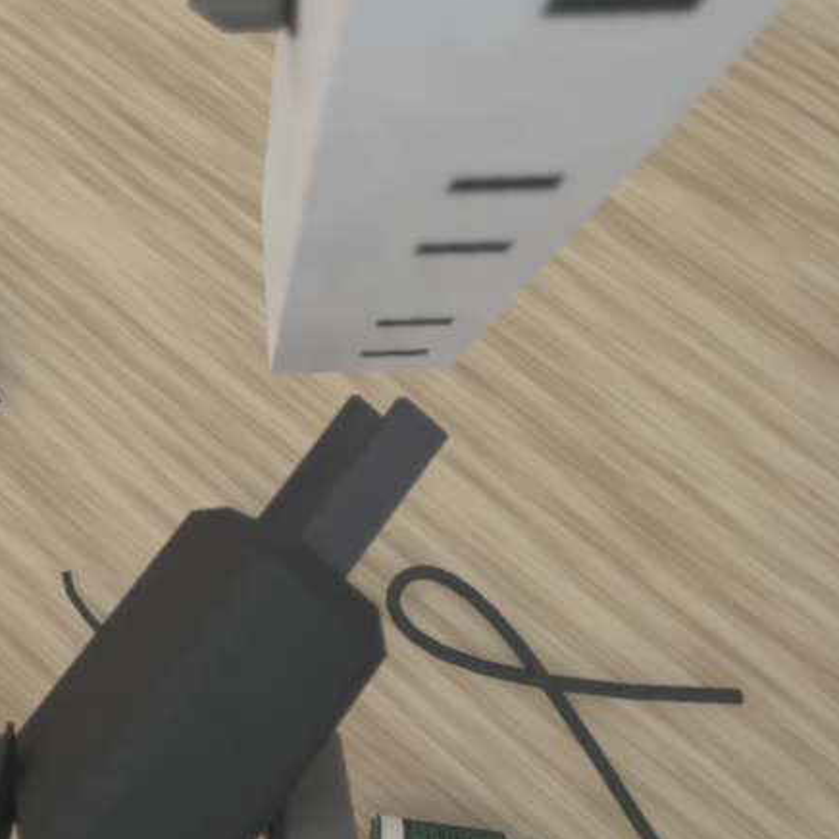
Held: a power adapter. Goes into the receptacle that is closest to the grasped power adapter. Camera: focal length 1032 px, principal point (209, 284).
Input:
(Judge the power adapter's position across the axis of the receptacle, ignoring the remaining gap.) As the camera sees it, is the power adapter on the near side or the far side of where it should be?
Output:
the far side

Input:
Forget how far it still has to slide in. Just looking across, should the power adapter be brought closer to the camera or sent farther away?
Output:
closer

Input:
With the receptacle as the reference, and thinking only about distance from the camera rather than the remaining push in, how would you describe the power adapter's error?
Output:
Further from the camera than the target

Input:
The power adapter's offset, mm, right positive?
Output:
-1 mm

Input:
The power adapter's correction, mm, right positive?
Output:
1 mm

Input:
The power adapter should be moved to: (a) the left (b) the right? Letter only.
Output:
b

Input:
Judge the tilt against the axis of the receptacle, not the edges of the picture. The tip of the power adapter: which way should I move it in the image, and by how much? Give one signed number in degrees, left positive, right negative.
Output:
39°

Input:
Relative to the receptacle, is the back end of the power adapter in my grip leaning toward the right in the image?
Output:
No
